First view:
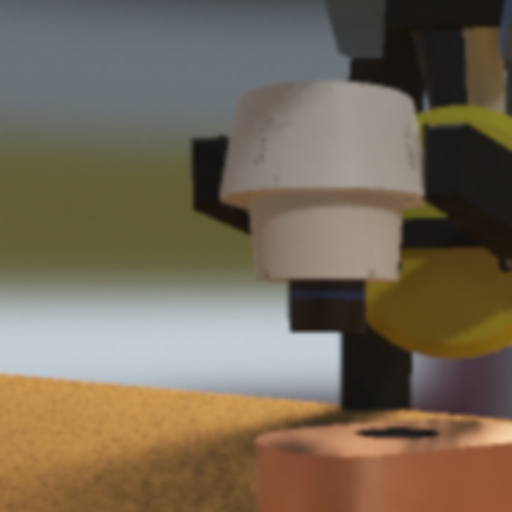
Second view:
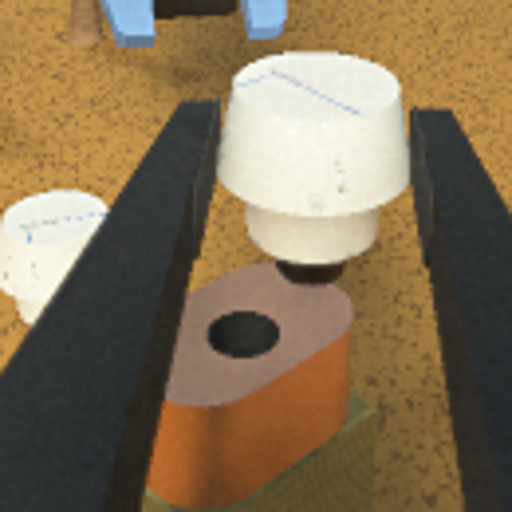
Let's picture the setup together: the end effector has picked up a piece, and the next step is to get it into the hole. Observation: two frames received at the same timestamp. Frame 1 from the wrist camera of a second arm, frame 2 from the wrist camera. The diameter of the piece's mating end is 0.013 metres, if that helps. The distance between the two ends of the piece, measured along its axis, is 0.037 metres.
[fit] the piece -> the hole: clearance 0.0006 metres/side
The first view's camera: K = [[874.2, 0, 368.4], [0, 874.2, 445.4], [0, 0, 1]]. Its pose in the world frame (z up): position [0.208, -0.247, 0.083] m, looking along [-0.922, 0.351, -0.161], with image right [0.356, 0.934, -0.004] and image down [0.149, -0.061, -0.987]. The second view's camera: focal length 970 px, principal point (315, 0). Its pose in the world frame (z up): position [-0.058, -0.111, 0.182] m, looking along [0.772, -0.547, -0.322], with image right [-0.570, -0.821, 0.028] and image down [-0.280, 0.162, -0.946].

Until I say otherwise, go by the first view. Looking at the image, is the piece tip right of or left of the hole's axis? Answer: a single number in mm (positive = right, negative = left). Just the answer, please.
-11.7
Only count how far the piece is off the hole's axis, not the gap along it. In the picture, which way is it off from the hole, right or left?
left
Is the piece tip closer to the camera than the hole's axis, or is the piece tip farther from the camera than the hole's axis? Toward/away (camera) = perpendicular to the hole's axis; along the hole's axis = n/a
Farther
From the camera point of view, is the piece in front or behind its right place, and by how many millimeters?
Behind, 4.6 mm
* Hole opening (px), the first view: (397, 433)
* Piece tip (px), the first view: (327, 332)
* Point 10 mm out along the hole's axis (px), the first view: (397, 372)
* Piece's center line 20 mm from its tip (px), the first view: (326, 210)
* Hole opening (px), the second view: (243, 333)
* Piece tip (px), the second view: (310, 266)
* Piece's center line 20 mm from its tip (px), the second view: (313, 170)
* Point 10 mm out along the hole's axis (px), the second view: (243, 289)
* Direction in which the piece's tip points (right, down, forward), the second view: [-0.03, 0.94, 0.33]
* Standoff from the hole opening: 16.5 mm
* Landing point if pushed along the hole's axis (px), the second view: (308, 340)
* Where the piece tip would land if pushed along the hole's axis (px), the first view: (328, 429)
